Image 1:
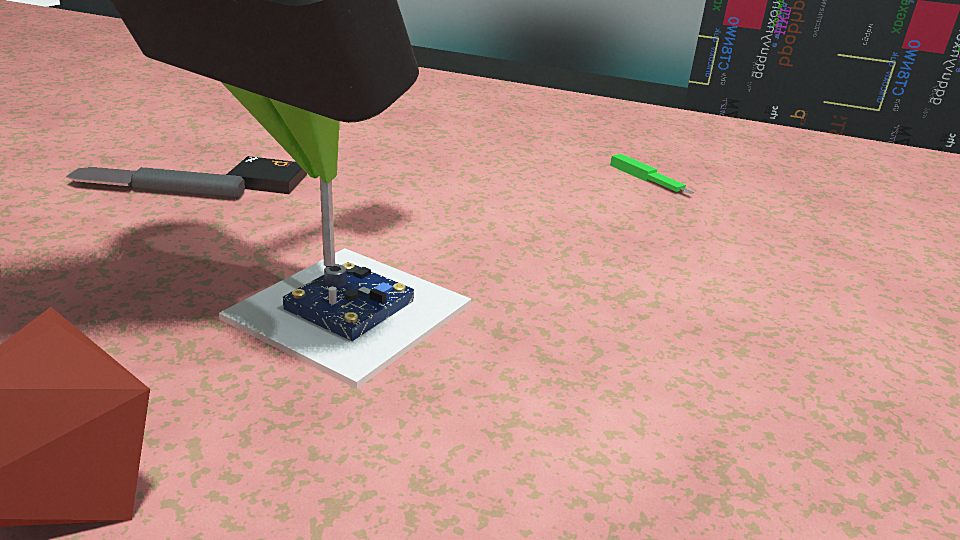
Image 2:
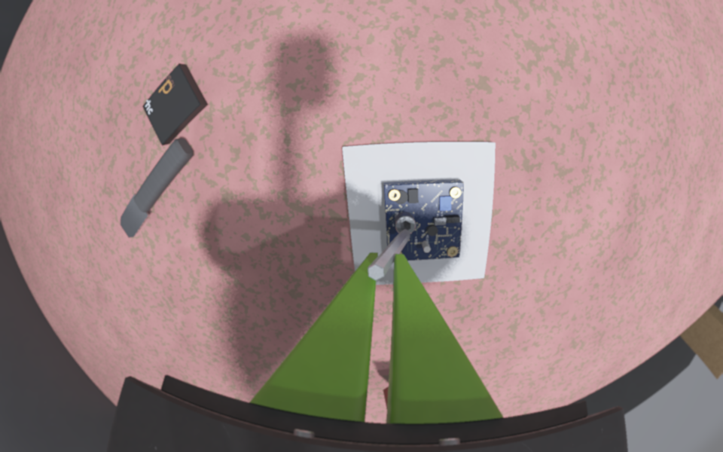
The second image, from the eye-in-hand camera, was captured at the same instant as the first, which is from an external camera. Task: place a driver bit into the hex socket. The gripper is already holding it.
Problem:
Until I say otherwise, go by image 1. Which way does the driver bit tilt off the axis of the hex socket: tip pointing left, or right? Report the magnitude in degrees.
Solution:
Right, 1 deg
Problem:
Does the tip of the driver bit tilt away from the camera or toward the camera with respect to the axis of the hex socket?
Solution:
Toward
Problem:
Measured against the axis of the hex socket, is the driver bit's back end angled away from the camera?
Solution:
Yes
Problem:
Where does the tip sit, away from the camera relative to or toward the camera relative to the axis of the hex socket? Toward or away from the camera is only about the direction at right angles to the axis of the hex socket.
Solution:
Toward
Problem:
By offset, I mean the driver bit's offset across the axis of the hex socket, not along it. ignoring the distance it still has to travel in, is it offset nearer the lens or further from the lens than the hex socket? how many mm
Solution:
nearer the lens, 2.4 mm
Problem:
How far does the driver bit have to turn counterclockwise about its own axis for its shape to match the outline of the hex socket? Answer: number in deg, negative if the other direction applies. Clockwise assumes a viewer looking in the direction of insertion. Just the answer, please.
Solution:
-1
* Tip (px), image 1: x=329, y=265
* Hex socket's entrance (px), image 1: x=335, y=268
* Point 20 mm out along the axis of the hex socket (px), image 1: x=334, y=233
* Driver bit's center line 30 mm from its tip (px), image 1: x=326, y=207
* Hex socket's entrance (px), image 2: x=405, y=225
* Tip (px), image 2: x=405, y=234
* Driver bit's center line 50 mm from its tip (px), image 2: x=385, y=260
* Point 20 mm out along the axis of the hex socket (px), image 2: x=409, y=241
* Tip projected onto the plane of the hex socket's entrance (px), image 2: x=405, y=232
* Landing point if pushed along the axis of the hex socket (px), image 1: x=329, y=271
